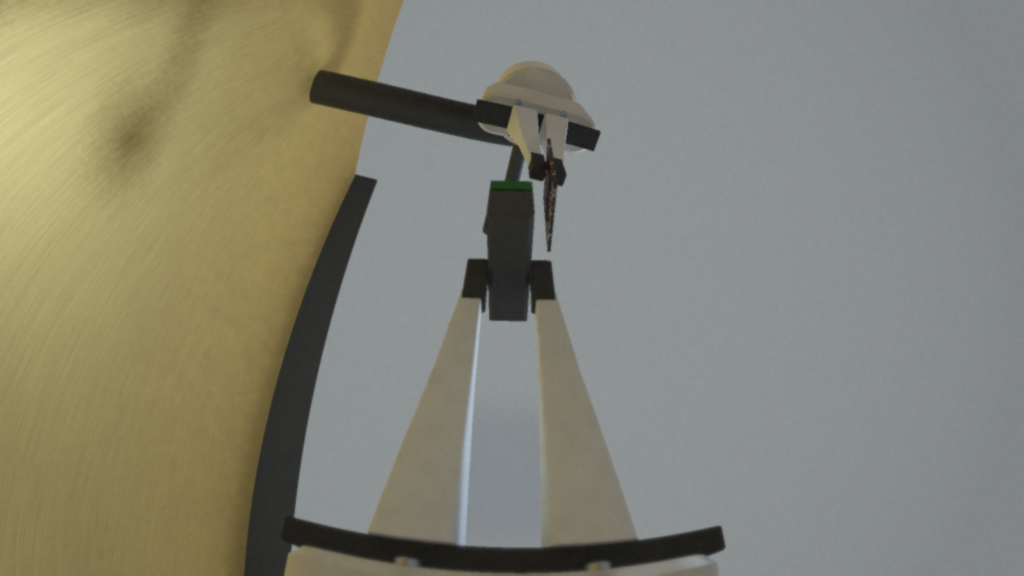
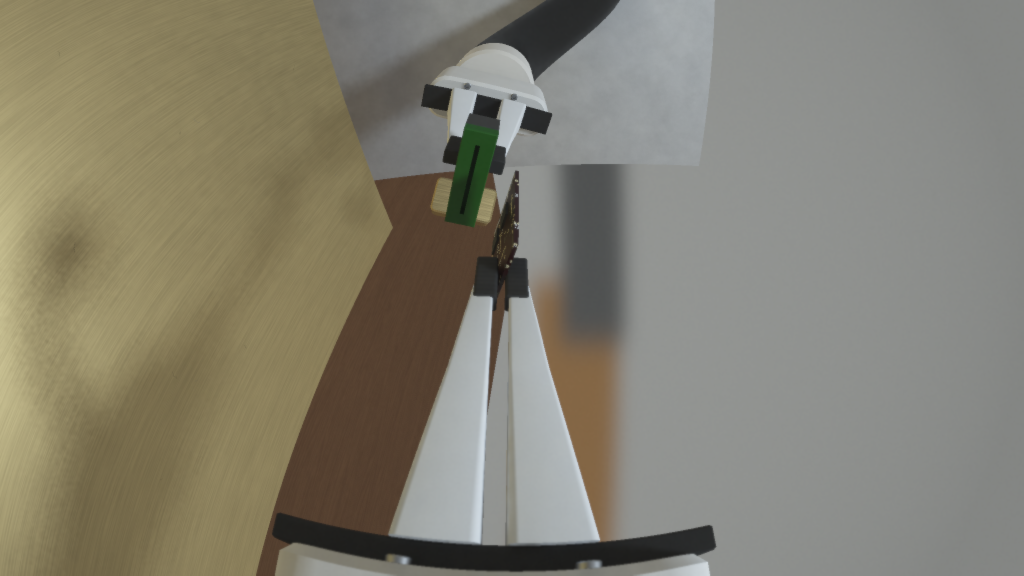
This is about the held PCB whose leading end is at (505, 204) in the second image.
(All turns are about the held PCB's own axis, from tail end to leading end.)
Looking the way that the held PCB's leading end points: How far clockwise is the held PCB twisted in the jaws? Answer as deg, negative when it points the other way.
13.2

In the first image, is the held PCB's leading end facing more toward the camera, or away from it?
toward

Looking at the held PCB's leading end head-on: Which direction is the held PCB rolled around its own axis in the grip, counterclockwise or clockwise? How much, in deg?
counterclockwise, 13.2°
